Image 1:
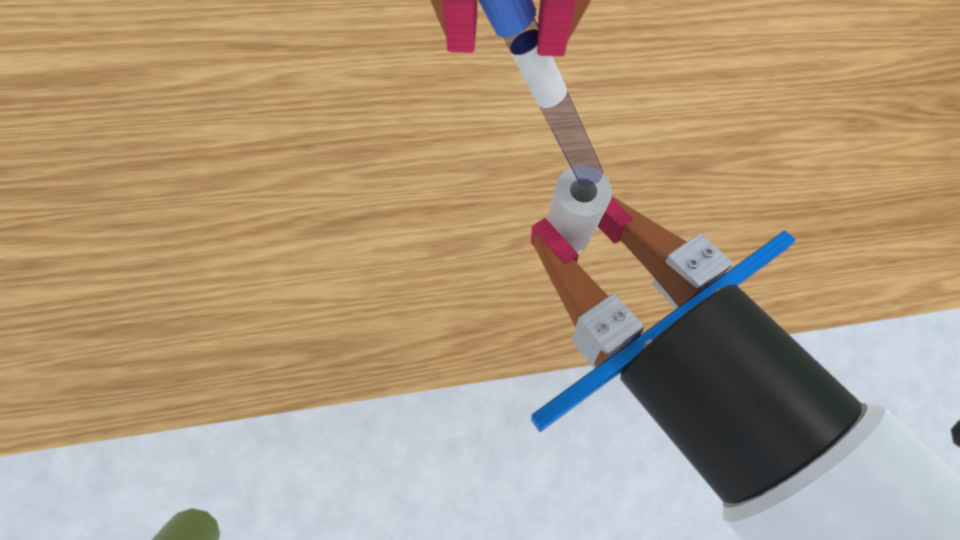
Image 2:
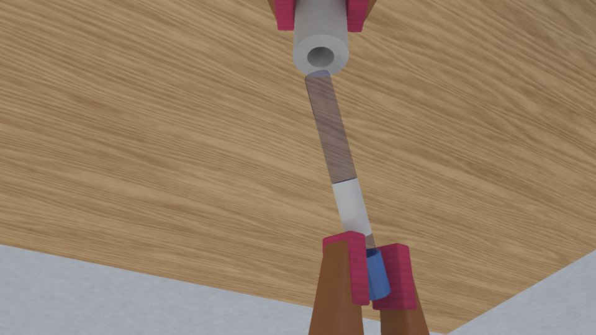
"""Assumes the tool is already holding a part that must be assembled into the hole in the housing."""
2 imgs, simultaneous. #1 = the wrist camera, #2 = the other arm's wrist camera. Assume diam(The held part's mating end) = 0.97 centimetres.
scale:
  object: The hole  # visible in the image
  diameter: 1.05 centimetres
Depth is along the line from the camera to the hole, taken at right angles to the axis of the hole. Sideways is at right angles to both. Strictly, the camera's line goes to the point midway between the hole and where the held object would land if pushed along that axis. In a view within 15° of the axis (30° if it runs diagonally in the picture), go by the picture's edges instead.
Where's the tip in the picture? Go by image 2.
(316, 74)
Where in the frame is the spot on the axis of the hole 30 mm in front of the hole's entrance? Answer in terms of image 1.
(600, 146)
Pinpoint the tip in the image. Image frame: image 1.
(590, 176)
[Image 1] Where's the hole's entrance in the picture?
(583, 190)
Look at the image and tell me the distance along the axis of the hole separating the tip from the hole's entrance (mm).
8.5 mm
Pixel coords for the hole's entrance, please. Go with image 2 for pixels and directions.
(320, 57)
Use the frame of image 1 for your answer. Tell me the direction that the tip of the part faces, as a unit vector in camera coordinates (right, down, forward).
[0.47, 0.47, 0.75]
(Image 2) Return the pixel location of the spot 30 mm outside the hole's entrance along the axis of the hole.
(320, 121)
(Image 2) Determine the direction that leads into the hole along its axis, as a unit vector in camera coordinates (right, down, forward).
[0.04, -0.89, 0.46]
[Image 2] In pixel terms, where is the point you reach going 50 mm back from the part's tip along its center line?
(350, 203)
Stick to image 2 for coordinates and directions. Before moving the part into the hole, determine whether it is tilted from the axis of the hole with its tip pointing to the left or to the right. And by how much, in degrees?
Left, 15°
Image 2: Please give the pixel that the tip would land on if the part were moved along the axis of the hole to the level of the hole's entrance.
(316, 58)
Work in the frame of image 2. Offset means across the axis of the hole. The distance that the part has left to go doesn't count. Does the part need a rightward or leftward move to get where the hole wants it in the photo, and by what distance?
Rightward, 1.6 mm
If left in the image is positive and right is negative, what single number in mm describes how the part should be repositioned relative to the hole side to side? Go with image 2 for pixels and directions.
-1.6 mm
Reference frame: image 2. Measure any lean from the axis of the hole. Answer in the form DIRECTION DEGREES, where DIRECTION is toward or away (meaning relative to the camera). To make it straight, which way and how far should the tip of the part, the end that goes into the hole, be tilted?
away 26
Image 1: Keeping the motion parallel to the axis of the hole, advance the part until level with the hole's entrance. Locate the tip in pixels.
(586, 187)
